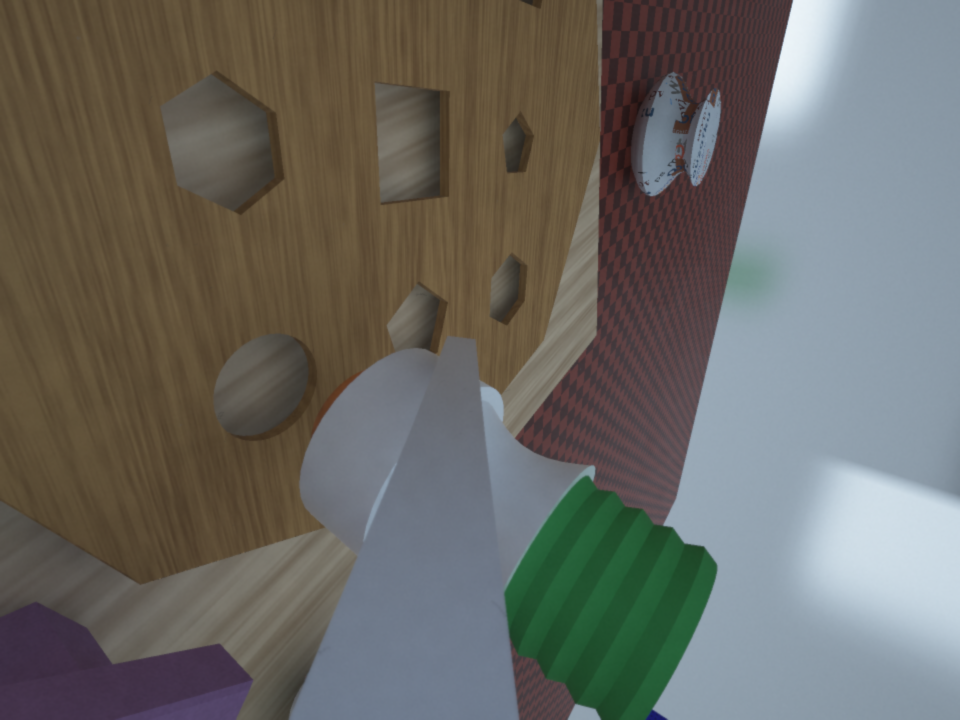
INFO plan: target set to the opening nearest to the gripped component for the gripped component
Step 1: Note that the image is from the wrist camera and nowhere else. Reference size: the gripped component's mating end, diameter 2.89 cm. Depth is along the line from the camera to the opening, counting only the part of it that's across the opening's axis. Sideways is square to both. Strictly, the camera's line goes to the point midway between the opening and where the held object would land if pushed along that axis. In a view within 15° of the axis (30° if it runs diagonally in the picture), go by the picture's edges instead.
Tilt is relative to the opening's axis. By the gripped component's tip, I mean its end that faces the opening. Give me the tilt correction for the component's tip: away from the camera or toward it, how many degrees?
Away from the camera, 8°

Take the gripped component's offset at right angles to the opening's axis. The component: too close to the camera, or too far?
Too far

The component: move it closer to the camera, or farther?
Closer

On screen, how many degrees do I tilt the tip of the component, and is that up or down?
8°, down

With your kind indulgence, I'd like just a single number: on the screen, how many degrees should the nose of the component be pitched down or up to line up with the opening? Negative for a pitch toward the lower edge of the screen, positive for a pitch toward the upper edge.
-8°
